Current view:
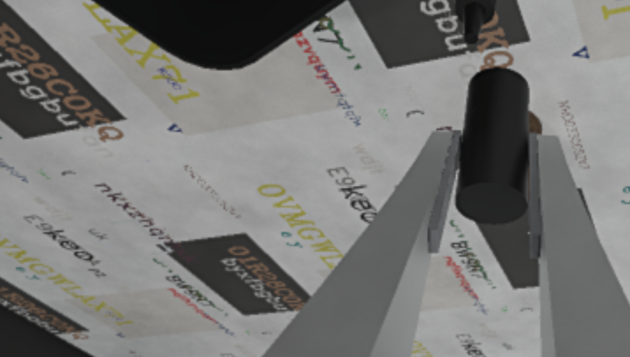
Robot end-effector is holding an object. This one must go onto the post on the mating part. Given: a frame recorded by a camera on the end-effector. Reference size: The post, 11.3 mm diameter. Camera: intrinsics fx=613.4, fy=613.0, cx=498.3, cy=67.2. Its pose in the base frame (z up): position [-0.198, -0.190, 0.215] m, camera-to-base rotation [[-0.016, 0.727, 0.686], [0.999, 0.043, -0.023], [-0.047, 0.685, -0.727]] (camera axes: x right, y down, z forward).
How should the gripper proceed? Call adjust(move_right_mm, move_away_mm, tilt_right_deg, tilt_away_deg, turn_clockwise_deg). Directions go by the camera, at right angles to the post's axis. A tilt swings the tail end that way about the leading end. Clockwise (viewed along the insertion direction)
adjust(-7.6, -5.3, 0, 0, 0)
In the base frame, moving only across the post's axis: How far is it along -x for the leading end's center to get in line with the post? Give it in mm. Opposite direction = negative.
5.8
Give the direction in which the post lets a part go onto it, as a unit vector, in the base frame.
[0.00, 0.00, -1.00]
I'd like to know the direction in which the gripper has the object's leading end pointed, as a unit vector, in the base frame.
[0.00, 0.00, -1.00]
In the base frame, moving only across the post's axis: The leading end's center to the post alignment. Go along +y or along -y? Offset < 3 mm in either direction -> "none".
-y
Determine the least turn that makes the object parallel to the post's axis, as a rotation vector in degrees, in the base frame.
[0, 0, 0]
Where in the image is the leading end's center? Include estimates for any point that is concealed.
(498, 88)
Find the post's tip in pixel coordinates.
(471, 38)
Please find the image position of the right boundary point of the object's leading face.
(529, 91)
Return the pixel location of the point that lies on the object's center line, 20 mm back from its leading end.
(494, 155)
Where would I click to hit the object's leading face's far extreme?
(496, 109)
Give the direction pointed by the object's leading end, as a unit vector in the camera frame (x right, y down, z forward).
[0.05, -0.68, 0.73]
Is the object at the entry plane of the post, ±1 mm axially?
no
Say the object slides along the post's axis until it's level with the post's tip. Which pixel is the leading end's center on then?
(500, 57)
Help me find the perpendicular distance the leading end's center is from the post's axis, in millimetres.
9.2 mm
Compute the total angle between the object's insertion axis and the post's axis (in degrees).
0 degrees
